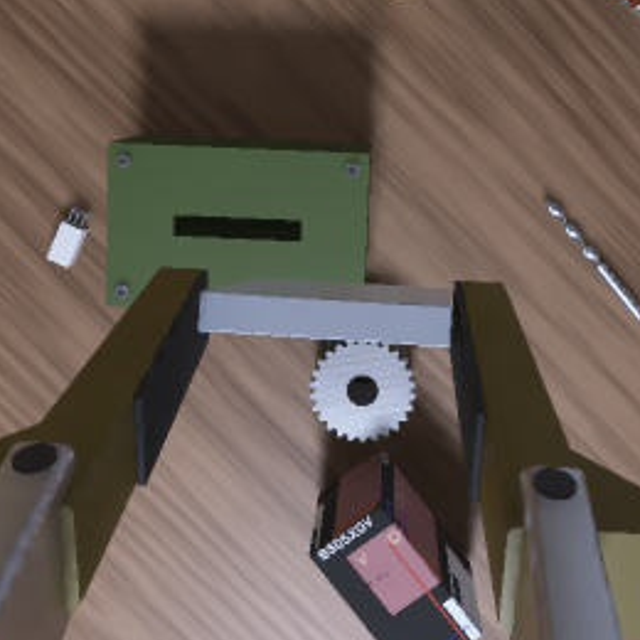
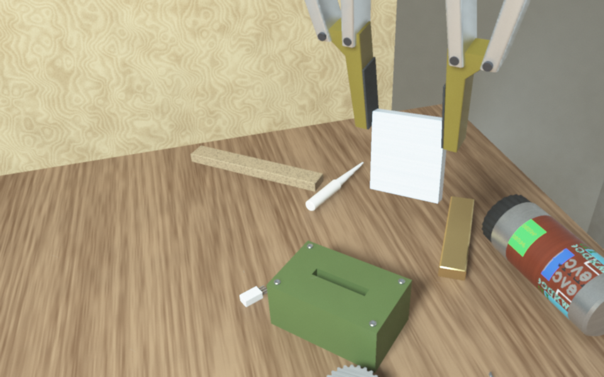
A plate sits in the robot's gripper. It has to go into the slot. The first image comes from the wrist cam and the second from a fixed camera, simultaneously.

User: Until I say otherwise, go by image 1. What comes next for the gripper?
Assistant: Swing the plate's tail end 5 degrees right and 11 degrees down in the image, pivoting on its leading end. Shift the plate 42.3 mm left and 1.5 mm down in the image. Then guide it straight in.
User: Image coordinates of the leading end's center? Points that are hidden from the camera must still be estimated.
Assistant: [356, 298]
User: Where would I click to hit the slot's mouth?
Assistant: [237, 228]
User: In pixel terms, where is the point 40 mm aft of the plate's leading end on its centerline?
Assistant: [329, 314]
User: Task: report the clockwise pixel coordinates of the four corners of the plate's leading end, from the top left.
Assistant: [264, 277], [452, 288], [451, 319], [262, 307]
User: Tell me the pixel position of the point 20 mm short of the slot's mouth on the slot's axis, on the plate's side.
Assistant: [225, 240]
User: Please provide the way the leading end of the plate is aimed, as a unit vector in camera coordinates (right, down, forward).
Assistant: [0.10, 0.11, 0.99]
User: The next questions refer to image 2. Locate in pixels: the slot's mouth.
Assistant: [340, 281]
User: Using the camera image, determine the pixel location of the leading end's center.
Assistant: [405, 194]
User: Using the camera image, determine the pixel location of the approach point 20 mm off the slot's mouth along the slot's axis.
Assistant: [339, 260]
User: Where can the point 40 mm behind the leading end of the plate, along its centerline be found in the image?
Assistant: [409, 127]
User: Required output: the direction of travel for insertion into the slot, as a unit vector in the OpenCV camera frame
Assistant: [0.05, 0.82, 0.58]
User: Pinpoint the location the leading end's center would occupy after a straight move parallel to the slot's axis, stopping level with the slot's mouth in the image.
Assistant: [397, 301]
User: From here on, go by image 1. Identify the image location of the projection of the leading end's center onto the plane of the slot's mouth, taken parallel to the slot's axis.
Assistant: [365, 224]
